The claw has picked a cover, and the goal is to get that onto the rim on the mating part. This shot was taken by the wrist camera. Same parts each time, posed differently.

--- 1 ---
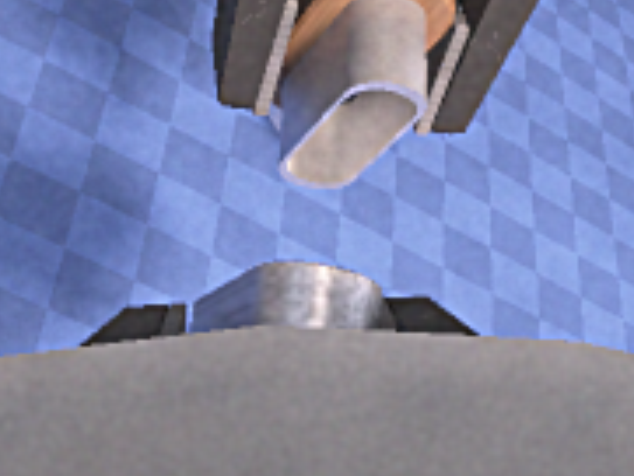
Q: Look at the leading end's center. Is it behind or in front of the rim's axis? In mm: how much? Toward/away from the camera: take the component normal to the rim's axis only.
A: in front, 1.2 mm
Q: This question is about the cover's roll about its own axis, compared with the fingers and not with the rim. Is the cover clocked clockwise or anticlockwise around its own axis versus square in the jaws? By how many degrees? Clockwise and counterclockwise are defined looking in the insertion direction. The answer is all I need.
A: clockwise, 24°
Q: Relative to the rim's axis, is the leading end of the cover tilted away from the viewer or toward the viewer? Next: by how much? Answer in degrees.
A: toward, 8°
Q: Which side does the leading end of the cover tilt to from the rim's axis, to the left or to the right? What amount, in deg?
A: right, 5°
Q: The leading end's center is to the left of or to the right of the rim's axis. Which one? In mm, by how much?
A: left, 7.4 mm
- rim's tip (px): (349,139)
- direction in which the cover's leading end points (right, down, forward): [0.13, -0.95, 0.28]

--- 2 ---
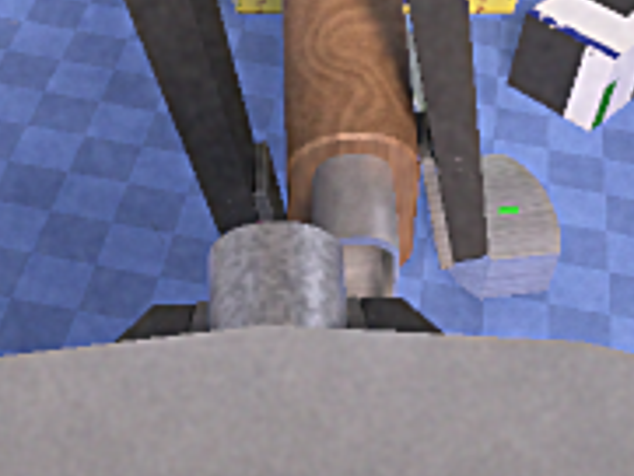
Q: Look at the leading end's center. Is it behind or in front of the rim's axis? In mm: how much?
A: in front, 13.2 mm
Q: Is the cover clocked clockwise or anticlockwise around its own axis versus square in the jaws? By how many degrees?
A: 0°
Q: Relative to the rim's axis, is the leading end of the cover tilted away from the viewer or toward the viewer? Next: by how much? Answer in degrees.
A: toward, 2°
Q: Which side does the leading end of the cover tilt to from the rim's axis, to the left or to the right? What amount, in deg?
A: left, 1°
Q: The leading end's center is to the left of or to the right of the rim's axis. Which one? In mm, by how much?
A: left, 9.8 mm
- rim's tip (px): (356,296)
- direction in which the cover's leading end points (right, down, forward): [-0.04, -0.85, 0.52]

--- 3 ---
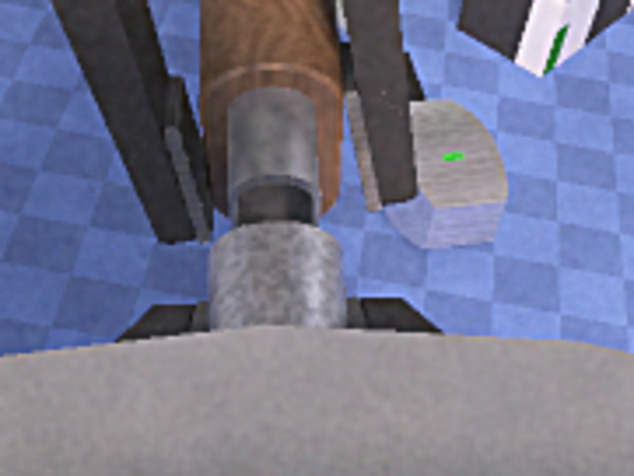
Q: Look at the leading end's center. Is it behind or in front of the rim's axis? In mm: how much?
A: 0.0 mm
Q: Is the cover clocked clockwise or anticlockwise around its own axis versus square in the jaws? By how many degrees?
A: 0°
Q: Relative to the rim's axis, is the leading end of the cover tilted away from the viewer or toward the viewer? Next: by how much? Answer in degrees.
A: 0°
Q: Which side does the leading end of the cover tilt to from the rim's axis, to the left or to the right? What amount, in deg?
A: 0°
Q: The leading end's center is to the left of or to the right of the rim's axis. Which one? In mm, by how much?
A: 0.0 mm
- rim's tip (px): (275,241)
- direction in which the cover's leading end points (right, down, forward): [-0.04, -0.85, 0.52]

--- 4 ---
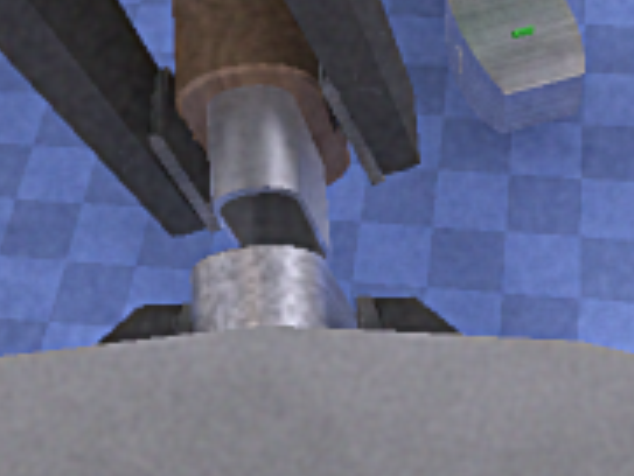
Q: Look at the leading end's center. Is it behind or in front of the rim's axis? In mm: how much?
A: in front, 0.5 mm
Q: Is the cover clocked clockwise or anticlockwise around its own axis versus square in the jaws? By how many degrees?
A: anticlockwise, 14°
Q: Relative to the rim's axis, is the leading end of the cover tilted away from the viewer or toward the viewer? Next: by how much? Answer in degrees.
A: 0°
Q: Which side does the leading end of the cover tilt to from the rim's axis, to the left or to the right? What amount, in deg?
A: 0°
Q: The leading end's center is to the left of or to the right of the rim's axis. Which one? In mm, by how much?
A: left, 0.2 mm
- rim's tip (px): (275,235)
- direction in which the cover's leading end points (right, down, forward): [-0.07, -0.93, 0.37]
